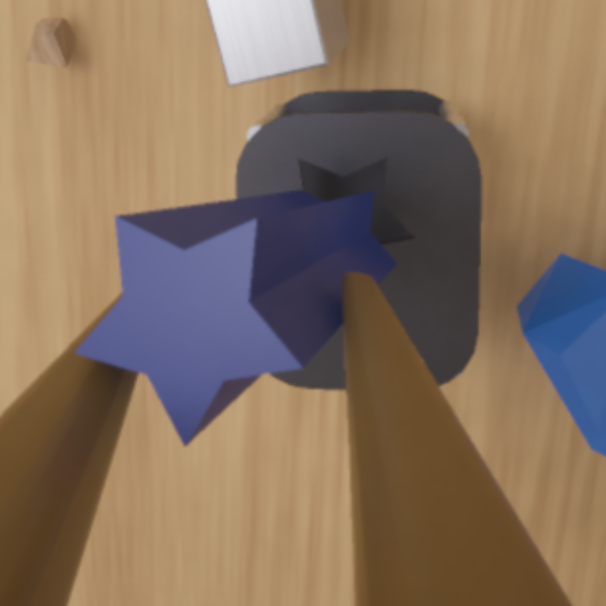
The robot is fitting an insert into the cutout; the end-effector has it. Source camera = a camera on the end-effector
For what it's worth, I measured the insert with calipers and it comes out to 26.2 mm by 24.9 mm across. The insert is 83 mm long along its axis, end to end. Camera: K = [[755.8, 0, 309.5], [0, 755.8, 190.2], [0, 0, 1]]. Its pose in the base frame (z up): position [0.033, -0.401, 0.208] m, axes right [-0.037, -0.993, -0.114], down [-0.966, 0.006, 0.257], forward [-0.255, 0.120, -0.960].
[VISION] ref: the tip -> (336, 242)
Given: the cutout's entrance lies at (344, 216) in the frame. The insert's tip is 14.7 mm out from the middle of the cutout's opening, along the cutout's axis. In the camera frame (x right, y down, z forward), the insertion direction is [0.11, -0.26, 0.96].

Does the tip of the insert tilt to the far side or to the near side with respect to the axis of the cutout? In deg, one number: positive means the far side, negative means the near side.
+10.9

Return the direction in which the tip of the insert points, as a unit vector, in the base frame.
[-0.22, -0.11, -0.97]

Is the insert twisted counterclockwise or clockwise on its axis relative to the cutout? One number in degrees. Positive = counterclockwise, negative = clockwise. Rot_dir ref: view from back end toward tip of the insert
0.0

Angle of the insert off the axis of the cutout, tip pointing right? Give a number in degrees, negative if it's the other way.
+9.5

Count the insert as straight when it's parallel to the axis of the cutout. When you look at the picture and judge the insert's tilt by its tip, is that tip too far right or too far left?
The tip is too far right.

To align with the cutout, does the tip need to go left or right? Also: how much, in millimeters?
0.2 mm right

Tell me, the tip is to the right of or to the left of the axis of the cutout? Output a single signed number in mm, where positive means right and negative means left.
-0.2

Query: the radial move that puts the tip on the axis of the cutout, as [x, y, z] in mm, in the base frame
[1.4, -0.6, 0.0]

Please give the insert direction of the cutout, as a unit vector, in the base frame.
[0.00, 0.00, -1.00]

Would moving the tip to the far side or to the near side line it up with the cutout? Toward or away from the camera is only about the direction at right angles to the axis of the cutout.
Near side

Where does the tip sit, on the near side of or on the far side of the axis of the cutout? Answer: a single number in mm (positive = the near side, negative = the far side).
-1.5

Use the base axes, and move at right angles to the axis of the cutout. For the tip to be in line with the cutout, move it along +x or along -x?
+x

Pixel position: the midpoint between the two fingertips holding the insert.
(251, 287)

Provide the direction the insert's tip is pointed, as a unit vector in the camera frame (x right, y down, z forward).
[0.23, -0.04, 0.97]

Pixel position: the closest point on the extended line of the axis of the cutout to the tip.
(339, 236)

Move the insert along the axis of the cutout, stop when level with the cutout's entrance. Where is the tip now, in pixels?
(341, 221)
